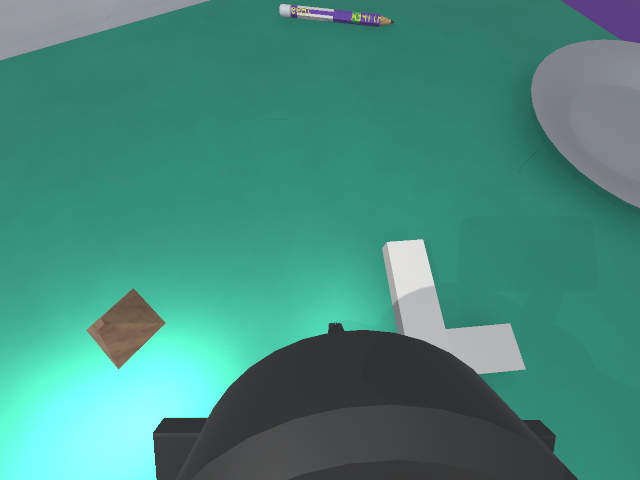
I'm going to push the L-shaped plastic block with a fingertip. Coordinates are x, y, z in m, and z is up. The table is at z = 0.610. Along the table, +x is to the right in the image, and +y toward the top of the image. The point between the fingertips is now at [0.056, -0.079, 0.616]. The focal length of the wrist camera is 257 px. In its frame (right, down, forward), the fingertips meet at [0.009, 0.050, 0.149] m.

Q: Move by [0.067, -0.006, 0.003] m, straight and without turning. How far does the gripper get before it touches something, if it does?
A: About 0.034 m

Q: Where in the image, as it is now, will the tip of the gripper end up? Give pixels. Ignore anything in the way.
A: [454, 337]

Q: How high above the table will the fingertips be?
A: 0.009 m

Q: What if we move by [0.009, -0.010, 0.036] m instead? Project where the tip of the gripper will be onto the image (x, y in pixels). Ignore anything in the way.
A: [361, 344]
